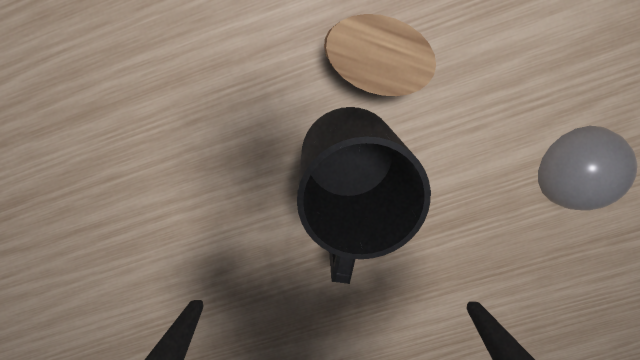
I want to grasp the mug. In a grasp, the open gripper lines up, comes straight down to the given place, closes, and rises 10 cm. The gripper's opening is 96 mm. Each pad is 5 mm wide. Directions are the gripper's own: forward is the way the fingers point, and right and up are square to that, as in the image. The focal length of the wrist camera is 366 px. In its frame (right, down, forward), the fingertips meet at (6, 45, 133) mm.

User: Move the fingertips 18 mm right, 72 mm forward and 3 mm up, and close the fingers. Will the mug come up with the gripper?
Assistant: No

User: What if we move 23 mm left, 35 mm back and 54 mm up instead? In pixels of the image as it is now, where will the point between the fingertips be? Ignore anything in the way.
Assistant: (252, 212)

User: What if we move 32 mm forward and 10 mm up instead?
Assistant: (332, 237)
